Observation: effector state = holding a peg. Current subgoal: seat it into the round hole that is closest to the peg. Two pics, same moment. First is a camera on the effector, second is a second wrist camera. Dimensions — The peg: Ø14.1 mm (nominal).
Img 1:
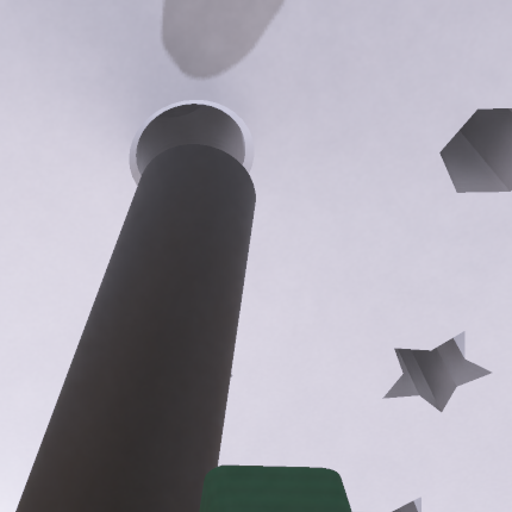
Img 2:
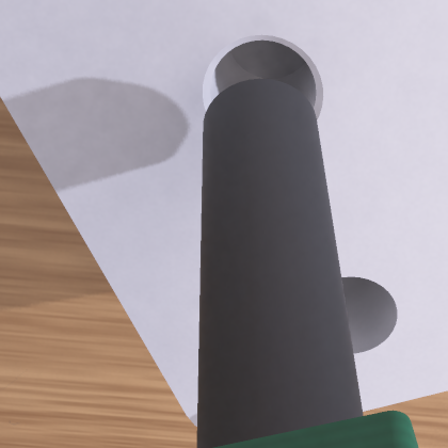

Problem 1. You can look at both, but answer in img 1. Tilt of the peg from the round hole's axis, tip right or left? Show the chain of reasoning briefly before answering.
Tip at (198, 188)
30 mm back along its center line: (157, 345)
If it were straight, that would be at (234, 350)
The difference has a component of 73.7 px left
At about 10.79 px/mm, that's 73.7 / 10.79 = 6.8 mm
Its rear end leans asin(6.8 / 30) = 13° that way, so its tip points right
Final answer: Right
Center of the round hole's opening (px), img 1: (191, 157)
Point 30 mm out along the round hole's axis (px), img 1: (222, 297)
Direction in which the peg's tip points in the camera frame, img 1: [0.25, -0.53, 0.81]
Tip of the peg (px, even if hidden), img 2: (259, 119)
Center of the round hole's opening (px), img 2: (262, 95)
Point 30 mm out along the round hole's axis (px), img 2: (249, 201)
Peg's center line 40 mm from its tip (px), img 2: (277, 379)
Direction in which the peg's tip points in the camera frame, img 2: [-0.06, -0.72, 0.69]
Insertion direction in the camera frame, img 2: [0.02, -0.55, 0.84]
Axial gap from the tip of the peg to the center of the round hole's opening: 8.2 mm
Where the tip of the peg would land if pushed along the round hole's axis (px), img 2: (262, 96)
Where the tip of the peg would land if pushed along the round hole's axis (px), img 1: (191, 157)
